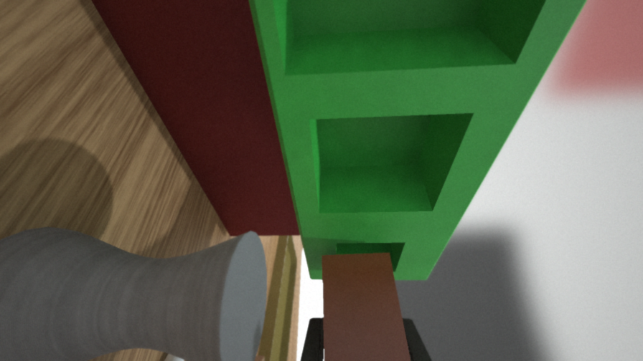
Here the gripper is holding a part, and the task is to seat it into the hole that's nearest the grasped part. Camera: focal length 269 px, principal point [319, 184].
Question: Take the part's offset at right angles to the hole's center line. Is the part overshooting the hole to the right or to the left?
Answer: left
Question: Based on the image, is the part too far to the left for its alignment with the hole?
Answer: Yes
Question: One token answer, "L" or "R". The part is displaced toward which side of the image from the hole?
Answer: L
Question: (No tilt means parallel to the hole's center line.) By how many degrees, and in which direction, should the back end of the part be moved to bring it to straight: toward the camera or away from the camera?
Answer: 2°, toward the camera
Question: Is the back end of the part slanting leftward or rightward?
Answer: It slants rightward.
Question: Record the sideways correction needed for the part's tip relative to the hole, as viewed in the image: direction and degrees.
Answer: Right, 2°
